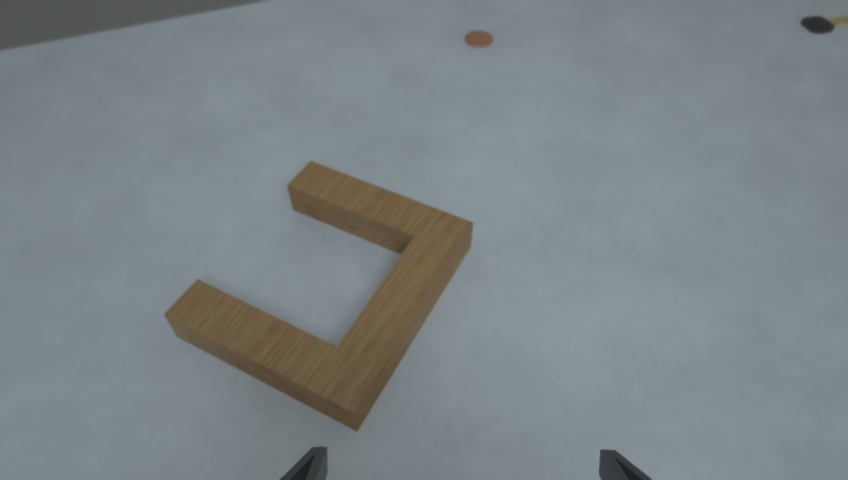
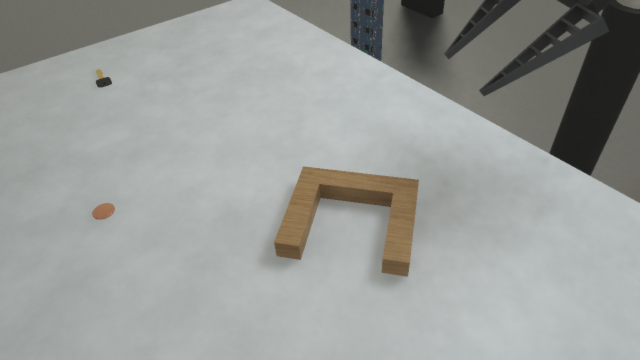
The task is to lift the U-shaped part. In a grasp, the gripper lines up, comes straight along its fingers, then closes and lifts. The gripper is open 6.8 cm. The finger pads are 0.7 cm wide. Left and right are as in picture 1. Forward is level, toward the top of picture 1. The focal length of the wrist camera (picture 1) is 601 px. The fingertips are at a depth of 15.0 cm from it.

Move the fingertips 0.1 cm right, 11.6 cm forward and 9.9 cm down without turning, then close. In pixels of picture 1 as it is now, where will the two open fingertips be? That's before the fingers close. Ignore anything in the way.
(377, 301) and (513, 302)

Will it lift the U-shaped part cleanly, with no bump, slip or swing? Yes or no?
No

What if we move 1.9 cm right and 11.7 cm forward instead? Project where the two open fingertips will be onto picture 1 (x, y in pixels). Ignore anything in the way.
(410, 149) and (591, 151)

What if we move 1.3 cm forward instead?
(332, 410) and (590, 412)

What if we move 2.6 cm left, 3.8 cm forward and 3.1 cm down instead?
(271, 379) and (477, 381)
